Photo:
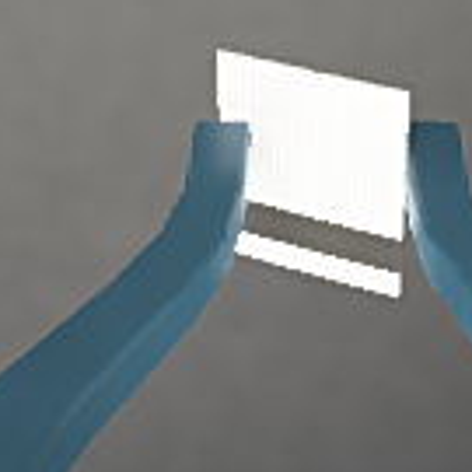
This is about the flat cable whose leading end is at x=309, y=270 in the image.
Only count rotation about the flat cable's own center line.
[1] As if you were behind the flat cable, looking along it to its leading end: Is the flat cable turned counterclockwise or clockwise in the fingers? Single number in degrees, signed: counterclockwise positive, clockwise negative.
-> -25
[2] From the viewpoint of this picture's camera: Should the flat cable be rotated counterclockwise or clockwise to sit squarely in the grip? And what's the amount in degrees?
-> 25 deg counterclockwise
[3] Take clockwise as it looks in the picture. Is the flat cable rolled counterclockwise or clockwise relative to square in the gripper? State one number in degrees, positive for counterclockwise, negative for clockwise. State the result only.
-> -25
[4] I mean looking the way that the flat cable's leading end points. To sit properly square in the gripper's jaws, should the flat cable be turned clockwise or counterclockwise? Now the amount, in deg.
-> 25 deg counterclockwise
